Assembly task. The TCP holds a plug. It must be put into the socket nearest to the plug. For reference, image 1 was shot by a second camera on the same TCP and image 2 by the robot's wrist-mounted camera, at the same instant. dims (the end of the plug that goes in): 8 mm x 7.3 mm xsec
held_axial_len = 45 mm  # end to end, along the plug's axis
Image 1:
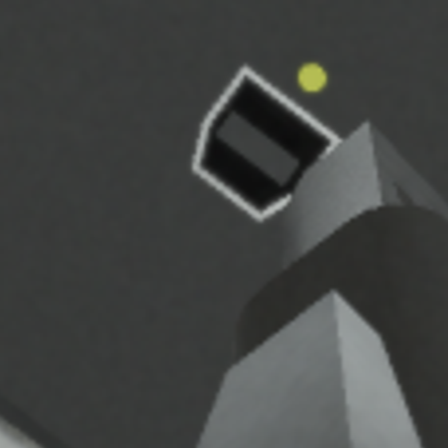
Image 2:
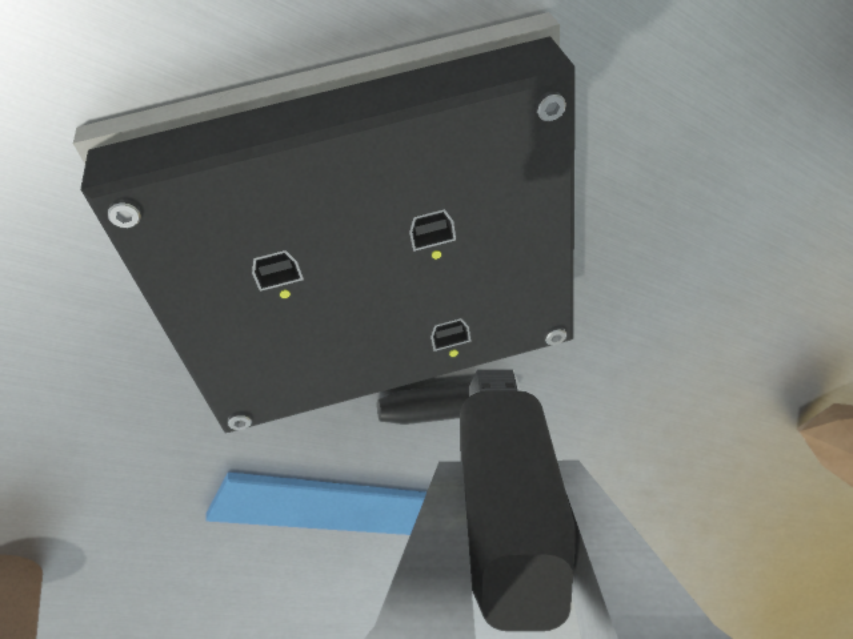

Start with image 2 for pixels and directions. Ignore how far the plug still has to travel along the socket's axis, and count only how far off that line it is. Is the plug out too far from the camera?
No
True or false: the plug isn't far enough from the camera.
True
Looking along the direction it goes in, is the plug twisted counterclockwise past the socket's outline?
No.
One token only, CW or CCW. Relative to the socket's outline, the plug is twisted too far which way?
CW
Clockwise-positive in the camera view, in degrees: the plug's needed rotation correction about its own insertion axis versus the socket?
-10°
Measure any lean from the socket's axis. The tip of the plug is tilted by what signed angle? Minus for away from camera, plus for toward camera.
-26°
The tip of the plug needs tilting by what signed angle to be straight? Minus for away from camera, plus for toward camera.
+26°
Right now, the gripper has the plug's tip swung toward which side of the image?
Right
